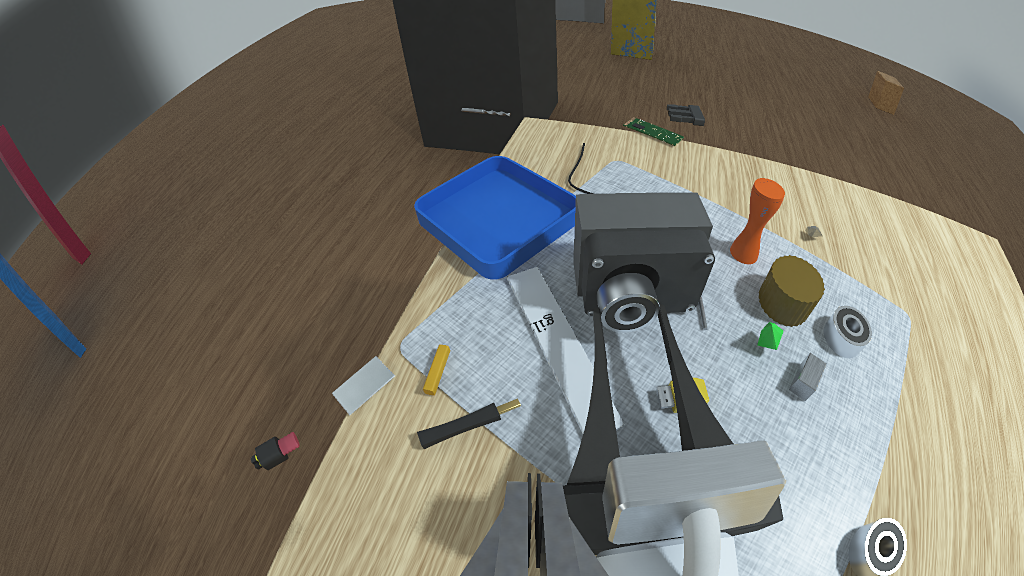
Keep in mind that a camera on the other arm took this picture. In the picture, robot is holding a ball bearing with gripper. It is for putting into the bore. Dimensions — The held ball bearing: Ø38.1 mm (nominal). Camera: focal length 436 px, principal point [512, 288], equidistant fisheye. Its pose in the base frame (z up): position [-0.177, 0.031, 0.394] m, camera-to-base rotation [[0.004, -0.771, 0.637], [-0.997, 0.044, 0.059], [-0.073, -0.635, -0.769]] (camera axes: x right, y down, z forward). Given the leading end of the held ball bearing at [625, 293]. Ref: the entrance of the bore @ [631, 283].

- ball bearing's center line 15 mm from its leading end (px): [629, 311]
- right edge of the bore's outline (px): [659, 277]
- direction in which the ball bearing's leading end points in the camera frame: [-0.02, -0.73, 0.68]
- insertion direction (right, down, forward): [0.00, -0.77, 0.64]
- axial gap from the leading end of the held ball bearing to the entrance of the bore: 6 mm
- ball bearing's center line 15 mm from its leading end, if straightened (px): [628, 312]
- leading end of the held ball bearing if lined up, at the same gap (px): [632, 290]
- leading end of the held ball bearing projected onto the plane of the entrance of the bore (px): [623, 286]
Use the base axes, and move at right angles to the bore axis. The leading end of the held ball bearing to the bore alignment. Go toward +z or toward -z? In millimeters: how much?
+z, 3 mm
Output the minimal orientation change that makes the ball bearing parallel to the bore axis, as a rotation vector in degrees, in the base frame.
[0, -3, -2]
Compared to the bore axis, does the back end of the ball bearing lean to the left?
no
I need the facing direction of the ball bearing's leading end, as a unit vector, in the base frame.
[1.00, 0.03, -0.06]
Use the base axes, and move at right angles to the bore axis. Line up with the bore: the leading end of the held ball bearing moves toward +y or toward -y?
-y
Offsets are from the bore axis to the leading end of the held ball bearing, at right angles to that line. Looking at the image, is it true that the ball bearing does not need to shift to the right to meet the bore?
No
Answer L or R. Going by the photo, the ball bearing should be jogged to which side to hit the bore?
R
